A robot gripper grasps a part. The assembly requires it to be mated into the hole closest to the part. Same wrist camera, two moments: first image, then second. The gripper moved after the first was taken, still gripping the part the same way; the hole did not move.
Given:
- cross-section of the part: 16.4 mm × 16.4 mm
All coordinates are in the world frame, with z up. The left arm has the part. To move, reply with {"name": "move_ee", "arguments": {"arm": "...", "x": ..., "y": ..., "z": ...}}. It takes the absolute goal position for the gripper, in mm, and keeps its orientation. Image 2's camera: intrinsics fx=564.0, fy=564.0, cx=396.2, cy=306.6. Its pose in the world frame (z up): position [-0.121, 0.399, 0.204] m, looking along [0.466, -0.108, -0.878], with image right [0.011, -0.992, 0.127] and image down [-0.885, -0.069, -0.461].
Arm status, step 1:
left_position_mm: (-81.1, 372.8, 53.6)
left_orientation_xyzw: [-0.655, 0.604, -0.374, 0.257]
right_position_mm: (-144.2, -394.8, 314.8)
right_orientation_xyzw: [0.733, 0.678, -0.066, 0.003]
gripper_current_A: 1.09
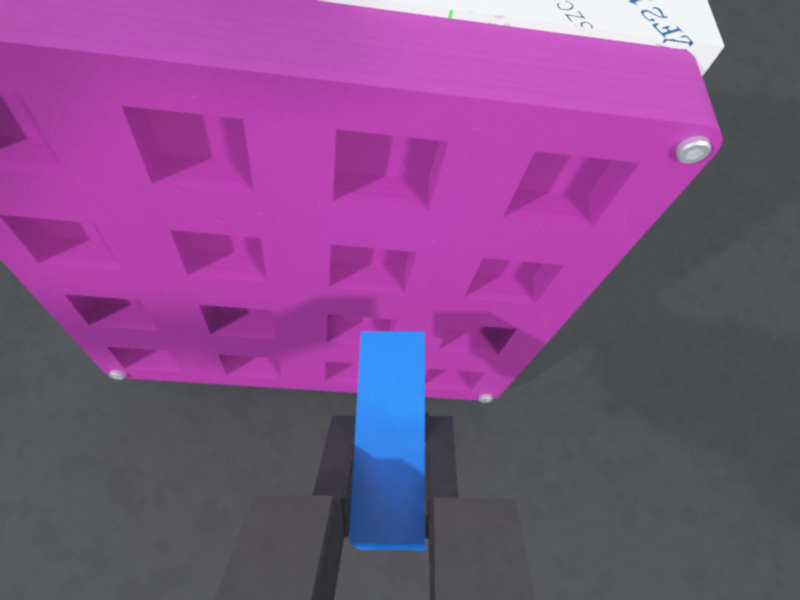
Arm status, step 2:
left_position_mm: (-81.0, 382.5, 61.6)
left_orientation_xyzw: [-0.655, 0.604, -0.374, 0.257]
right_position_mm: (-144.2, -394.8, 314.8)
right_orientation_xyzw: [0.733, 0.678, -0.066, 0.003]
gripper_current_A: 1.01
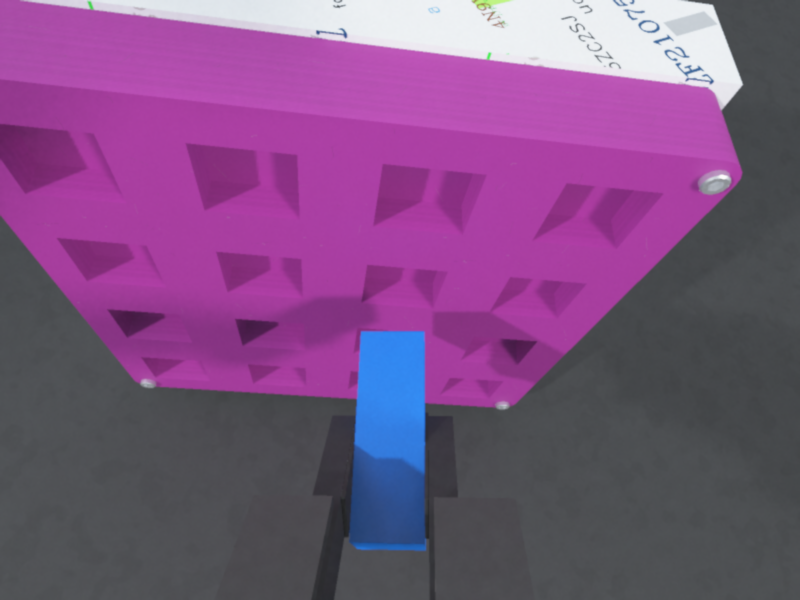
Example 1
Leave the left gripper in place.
{"name": "move_ee", "arguments": {"arm": "left", "x": -81.0, "y": 382.5, "z": 61.6}}
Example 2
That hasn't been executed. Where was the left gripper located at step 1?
(-81.1, 372.8, 53.6)
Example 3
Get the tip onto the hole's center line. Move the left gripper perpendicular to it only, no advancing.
{"name": "move_ee", "arguments": {"arm": "left", "x": -81.0, "y": 380.9, "z": 63.4}}
